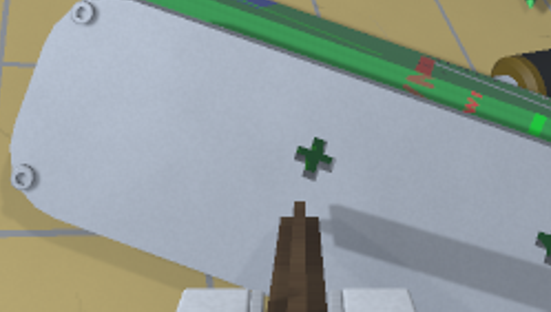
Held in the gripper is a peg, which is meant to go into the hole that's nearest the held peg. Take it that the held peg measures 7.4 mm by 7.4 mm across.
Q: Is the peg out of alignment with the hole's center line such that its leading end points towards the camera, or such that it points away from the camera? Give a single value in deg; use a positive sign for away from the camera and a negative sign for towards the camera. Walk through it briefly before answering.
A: If it were straight, the peg would be seen about 20° from end-on
It's seen about 10° from end-on
Its tail end leans 20 - 10 = 10° towards the camera, so its leading end points away from the camera
=> 10
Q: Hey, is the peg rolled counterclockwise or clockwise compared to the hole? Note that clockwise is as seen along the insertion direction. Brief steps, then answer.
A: Across its leading end, its midline runs from (283, 222) to (316, 222)
Matched to the hole, that would run from (284, 216) to (315, 227)
So it's rolled about 19° counterclockwise
=> counterclockwise
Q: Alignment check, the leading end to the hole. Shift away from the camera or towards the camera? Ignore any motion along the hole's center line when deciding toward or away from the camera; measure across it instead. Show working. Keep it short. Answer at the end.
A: Leading end at (299, 222), hole at (314, 159)
Gap along the axis ≈ 8.3 mm
Pushed straight in, it lands at (299, 206)
Its miss has a component of 46.9 px away from the camera
Scale that way ≈ 5.18 px/mm
Offset = 46.9 / 5.18 = 9.1 mm
=> towards
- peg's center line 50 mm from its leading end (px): (298, 290)
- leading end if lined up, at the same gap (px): (315, 172)
